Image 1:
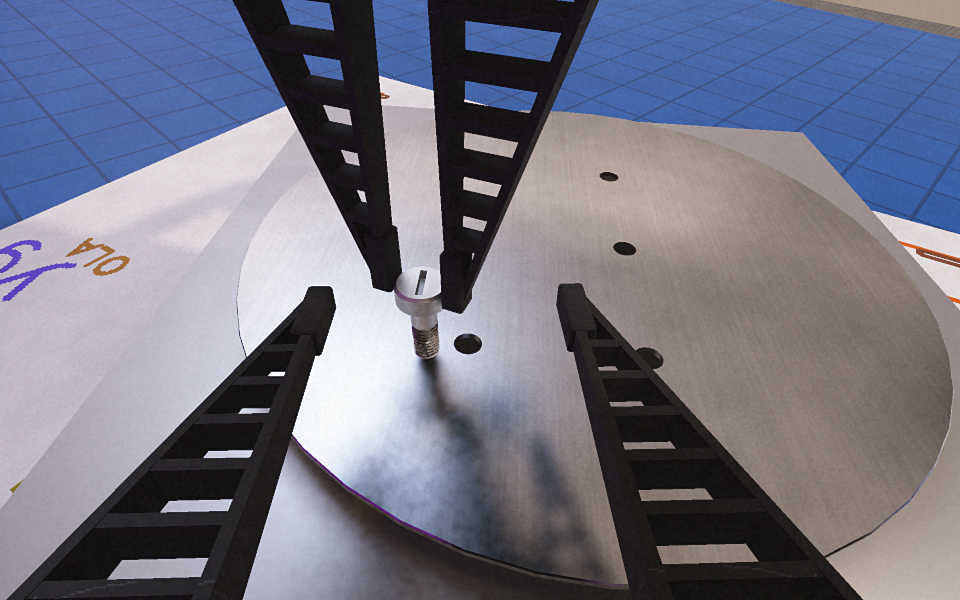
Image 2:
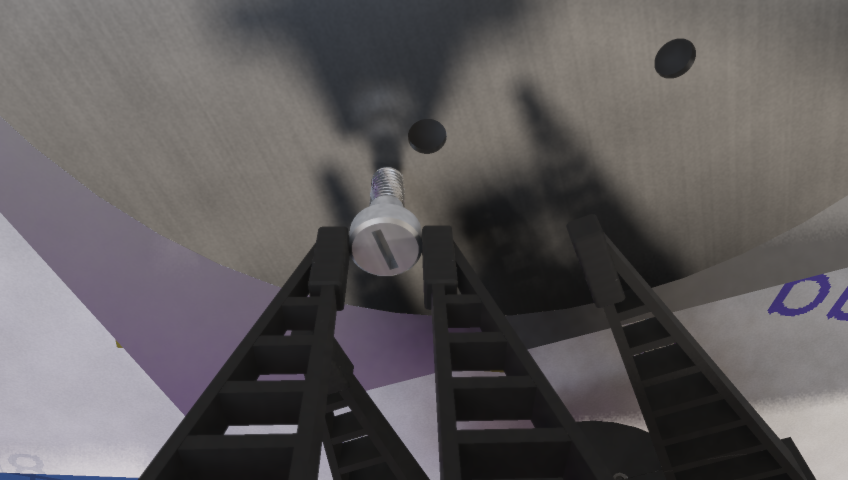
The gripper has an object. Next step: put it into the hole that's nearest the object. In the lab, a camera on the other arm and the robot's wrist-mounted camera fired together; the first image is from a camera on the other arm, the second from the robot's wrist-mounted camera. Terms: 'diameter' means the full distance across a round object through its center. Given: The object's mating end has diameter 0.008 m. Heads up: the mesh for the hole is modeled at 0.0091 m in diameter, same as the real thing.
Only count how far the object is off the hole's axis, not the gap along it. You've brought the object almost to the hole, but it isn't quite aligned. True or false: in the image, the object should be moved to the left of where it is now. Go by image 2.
False

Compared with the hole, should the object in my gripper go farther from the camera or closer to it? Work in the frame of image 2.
It should go closer to the camera.
